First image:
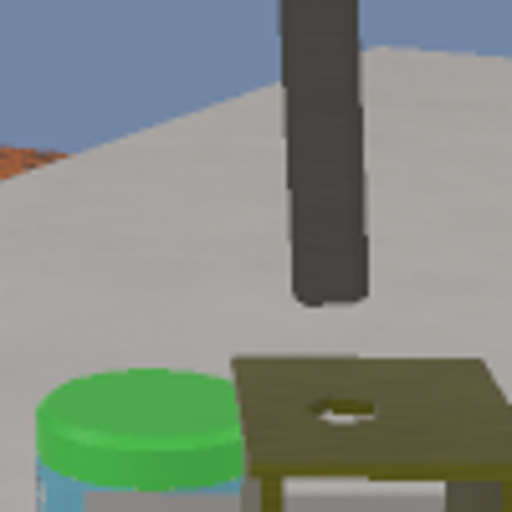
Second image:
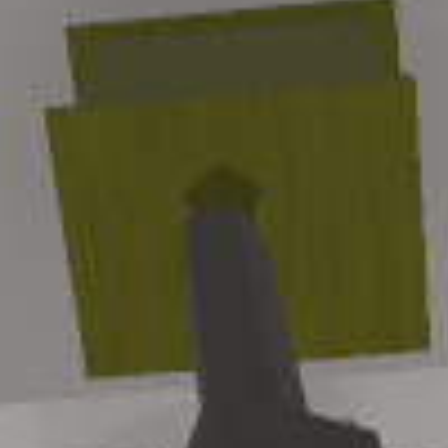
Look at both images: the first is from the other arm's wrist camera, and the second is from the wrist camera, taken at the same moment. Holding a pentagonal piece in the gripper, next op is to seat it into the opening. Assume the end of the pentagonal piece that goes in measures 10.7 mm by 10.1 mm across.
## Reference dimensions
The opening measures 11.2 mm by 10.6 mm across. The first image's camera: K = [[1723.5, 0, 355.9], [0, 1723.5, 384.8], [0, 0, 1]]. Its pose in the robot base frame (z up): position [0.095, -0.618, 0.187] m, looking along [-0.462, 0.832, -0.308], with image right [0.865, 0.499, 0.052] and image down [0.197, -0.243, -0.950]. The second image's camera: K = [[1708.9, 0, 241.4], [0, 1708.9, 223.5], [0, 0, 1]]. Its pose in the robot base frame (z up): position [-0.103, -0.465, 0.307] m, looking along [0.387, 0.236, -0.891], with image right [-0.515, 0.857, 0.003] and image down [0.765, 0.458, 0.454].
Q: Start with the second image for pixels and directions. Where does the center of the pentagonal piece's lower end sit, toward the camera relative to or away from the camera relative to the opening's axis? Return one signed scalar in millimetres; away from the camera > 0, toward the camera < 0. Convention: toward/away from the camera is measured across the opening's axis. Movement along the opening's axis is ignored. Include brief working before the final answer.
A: The second image: leading end at (220, 244), opening at (223, 204)
The first image: leading end at (331, 299), opening at (343, 410)
Let g be the gap along the axis, d the offset away from the second image's camera, and s the offset to the right in the second image
s ≈ -0.2 mm
In the second image it looks 4.9 mm out along the axis: 0.44 g + 0.9 d = 4.9
In the first image it looks 15.2 mm out along the axis: 0.95 g + 0.32 s = 15.2
Solving: g = 16.1 mm, d = -2.4 mm
Answer: -2.4
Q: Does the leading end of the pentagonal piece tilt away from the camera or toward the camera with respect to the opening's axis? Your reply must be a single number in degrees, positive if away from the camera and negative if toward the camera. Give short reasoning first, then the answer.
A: If it were straight, the pentagonal piece would be seen about 28° from end-on
It's seen about 23° from end-on
Its back end leans 28 - 23 = 5° toward the camera, so its leading end points away from the camera
Answer: 5
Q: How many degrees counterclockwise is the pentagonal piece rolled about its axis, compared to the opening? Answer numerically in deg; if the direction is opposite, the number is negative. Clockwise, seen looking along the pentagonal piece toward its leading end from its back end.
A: -25
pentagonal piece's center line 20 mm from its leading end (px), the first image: (324, 154)
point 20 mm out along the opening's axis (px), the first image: (351, 273)
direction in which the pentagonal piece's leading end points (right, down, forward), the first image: [0.04, 0.97, 0.23]
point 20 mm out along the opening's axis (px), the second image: (222, 279)
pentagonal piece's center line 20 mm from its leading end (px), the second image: (233, 314)
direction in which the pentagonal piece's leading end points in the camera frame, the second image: [-0.08, -0.37, 0.93]
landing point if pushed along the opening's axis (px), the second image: (221, 186)
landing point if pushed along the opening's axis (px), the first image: (325, 409)
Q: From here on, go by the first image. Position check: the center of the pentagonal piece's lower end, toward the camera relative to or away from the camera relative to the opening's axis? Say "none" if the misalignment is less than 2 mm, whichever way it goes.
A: none
